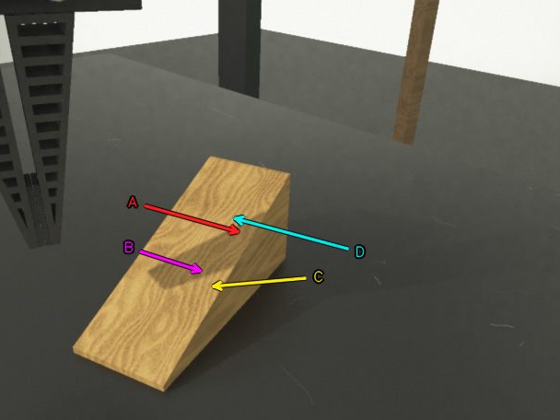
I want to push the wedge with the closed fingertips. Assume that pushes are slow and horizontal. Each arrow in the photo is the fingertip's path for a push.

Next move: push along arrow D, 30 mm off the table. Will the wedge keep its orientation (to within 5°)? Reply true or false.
false

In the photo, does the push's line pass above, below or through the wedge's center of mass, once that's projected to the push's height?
Above it

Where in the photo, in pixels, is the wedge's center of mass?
(210, 254)

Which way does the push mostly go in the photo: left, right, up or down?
left

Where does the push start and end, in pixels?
From (347, 248) to (235, 218)
